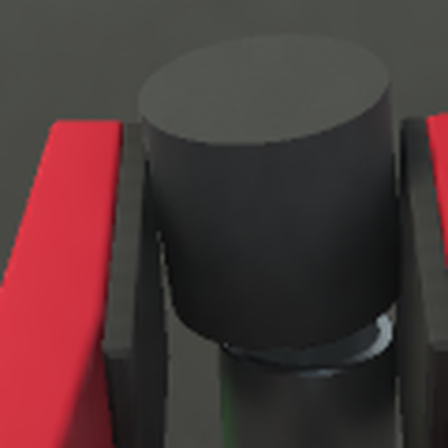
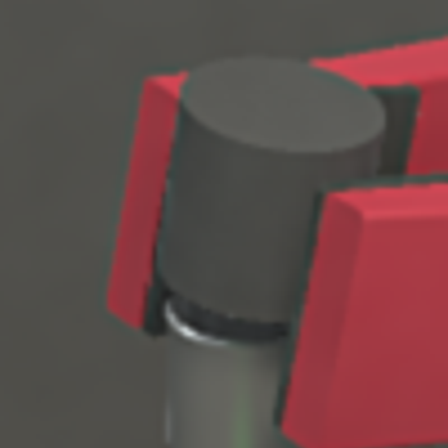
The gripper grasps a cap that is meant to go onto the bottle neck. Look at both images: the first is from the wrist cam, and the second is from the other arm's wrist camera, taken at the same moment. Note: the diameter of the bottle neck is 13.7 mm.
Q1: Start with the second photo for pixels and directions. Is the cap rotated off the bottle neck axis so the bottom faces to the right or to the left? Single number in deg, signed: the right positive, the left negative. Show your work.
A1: Bottom at [256, 274]
10 mm back along its center line: [272, 172]
If it were straight, that would be at [256, 170]
The difference has a component of 15.7 px to the right
At about 11.77 px/mm, that's 15.7 / 11.77 = 1.3 mm
Its top leans asin(1.3 / 10) = 7° that way, so its bottom points to the left
Answer: -7

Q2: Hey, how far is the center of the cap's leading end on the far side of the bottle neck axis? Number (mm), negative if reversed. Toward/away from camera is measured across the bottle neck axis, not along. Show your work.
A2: The second photo: bottom at [256, 274], bottle neck at [246, 306]
The first photo: bottom at [288, 288], bottle neck at [306, 330]
Let g be the gap along the axis, d the offset away from the second photo's camera, and s the offset to the right in the second photo
s ≈ 0.9 mm
In the second photo it looks 2.8 mm out along the axis: 0.88 g + 0.48 d = 2.8
In the first photo it looks -1.3 mm across the axis (right is positive): 0.83 d - 0.56 s = -1.3
Solving: g = 3.7 mm, d = -1.0 mm
Answer: -1.0
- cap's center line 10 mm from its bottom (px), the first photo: [273, 169]
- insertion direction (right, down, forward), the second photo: [-0.02, 0.88, 0.48]
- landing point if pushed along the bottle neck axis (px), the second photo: [256, 311]
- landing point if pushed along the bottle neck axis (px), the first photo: [289, 332]
